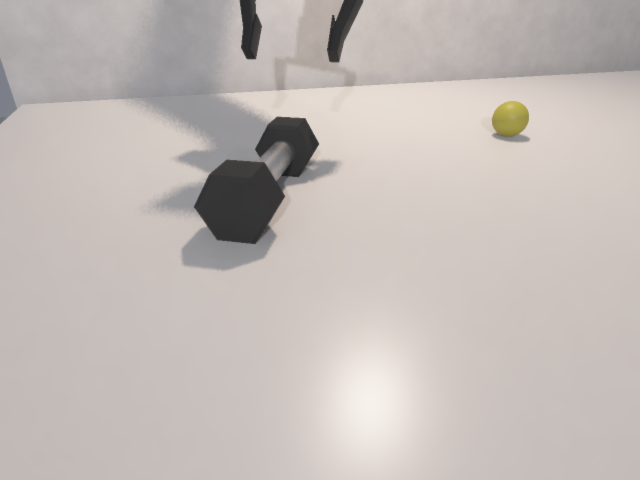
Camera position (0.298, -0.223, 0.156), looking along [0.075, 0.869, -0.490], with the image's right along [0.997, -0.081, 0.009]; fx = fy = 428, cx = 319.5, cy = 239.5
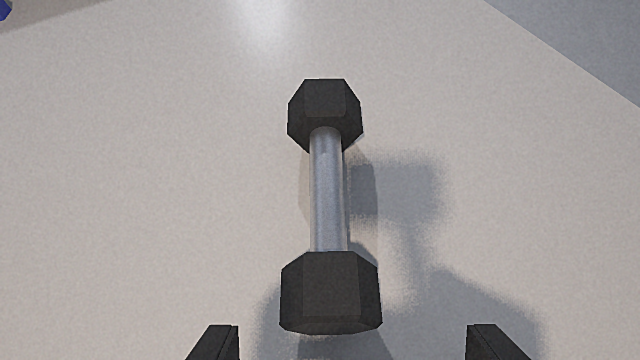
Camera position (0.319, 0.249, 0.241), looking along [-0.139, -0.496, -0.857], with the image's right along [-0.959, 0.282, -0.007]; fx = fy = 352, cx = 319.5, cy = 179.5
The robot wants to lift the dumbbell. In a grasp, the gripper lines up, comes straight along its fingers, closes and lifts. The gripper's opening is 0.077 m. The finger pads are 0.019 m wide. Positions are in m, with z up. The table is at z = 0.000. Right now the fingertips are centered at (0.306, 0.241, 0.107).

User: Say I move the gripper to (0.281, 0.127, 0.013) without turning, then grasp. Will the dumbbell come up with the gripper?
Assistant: Yes

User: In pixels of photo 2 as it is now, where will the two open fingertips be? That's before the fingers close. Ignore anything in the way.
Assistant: (273, 189) and (377, 188)

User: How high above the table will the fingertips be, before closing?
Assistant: 0.013 m
